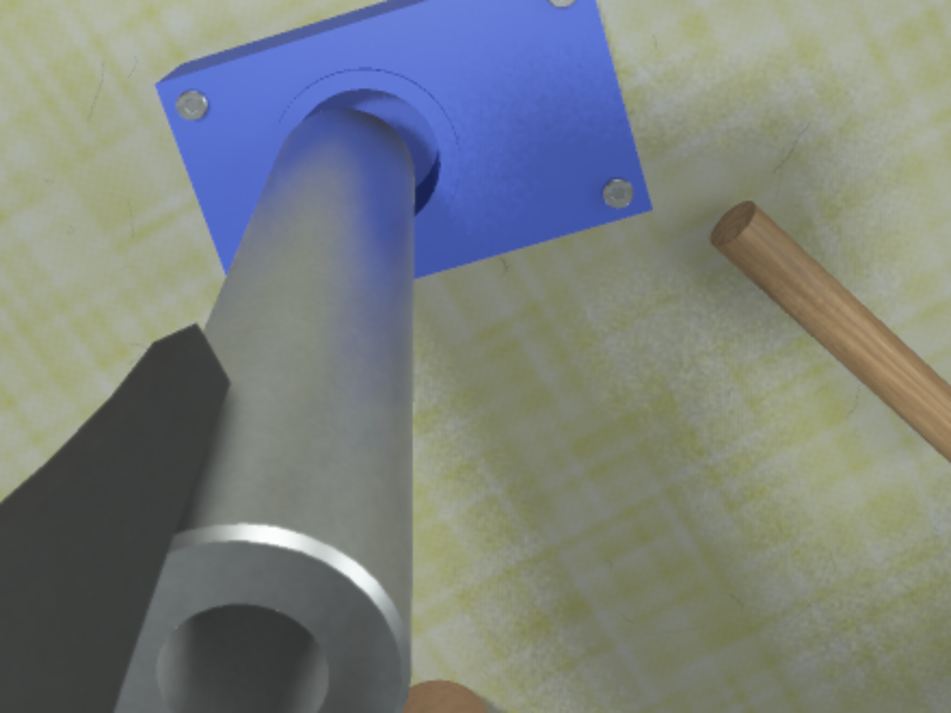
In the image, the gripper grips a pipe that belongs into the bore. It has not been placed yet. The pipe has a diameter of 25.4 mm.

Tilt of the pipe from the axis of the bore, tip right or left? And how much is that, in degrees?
left, 1.3°
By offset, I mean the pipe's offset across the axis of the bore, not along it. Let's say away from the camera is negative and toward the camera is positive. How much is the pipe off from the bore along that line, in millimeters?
-3 mm
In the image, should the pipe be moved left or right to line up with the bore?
Right
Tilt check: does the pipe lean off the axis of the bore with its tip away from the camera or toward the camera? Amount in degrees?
toward, 2.3°
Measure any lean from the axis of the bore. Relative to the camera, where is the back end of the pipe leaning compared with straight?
Away from the camera
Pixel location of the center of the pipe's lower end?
[344, 175]
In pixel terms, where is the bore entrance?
[365, 162]
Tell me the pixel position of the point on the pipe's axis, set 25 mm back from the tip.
[334, 226]
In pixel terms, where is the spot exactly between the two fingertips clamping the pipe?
[275, 498]
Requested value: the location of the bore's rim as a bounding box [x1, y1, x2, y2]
[290, 89, 440, 233]
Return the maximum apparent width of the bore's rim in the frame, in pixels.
150 px
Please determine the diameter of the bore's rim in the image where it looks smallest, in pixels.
144 px
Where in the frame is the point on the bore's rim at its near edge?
[383, 91]
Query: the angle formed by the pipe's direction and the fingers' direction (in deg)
2.7°
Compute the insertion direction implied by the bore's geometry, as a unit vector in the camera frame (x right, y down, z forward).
[0.00, -0.22, 0.98]
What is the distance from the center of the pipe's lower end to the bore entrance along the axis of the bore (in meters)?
0.002 m
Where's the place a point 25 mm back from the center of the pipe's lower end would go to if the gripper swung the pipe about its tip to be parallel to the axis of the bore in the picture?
[332, 220]
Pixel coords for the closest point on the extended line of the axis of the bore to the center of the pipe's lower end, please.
[364, 165]
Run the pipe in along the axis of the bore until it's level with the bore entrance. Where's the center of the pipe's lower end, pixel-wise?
[345, 172]
